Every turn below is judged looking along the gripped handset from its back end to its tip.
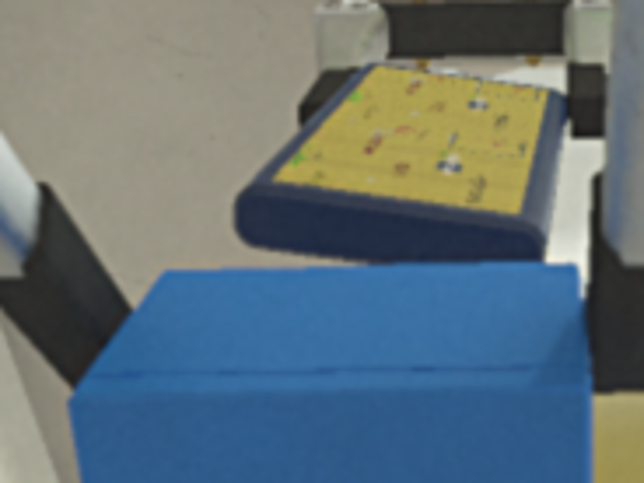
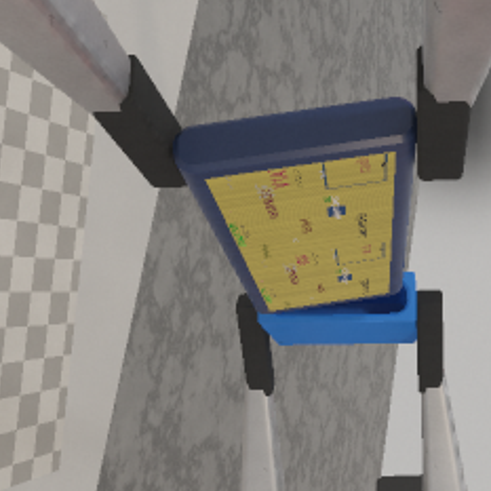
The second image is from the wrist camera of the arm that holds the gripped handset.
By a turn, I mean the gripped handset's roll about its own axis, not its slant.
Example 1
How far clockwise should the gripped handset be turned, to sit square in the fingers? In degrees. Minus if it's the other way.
9
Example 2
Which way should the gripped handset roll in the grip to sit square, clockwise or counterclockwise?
clockwise
